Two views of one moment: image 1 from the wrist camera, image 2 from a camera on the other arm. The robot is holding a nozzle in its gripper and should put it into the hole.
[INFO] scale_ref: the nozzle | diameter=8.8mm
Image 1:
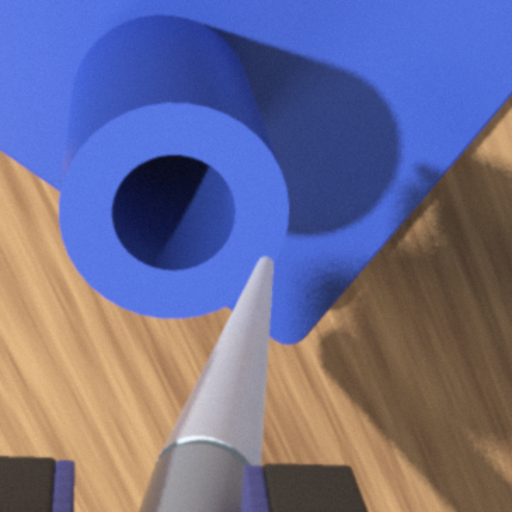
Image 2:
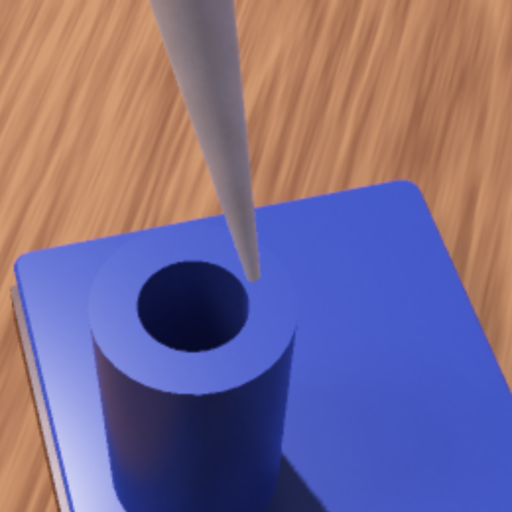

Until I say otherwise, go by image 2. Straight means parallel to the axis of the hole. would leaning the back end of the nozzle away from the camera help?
no
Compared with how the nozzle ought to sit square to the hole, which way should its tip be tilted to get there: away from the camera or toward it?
Away from the camera
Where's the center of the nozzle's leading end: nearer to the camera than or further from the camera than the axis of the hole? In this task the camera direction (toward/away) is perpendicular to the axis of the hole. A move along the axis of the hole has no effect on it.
nearer
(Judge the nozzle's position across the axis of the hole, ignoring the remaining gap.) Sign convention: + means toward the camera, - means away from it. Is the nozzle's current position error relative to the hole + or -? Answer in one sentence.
The error is +.
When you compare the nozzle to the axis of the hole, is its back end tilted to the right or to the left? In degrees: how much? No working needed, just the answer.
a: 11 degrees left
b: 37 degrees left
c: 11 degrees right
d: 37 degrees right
a
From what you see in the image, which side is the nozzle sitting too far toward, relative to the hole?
The right
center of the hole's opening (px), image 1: (173, 213)
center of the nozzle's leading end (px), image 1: (266, 263)
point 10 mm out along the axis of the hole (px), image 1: (177, 246)
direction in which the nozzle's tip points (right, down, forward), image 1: [0.25, -0.25, 0.93]
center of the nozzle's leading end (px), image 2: (253, 276)
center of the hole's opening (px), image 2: (193, 305)
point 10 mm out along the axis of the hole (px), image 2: (192, 259)
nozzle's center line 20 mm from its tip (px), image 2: (225, 147)
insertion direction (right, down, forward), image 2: [-0.03, 0.47, 0.88]
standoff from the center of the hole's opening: 14.6 mm
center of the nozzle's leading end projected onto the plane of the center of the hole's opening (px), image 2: (249, 343)
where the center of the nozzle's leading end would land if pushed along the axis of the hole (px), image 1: (252, 214)
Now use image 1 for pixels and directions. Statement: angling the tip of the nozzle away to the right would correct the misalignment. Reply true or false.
false
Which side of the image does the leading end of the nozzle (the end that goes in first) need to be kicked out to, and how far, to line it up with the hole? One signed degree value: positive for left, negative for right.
13°
